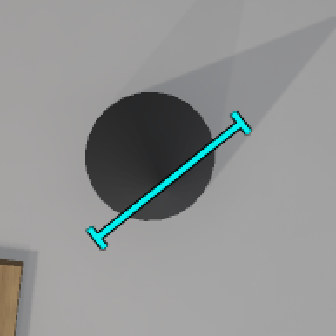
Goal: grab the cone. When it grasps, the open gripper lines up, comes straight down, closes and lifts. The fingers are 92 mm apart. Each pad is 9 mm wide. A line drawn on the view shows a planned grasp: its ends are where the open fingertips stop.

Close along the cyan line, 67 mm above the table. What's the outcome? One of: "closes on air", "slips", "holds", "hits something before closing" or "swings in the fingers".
holds
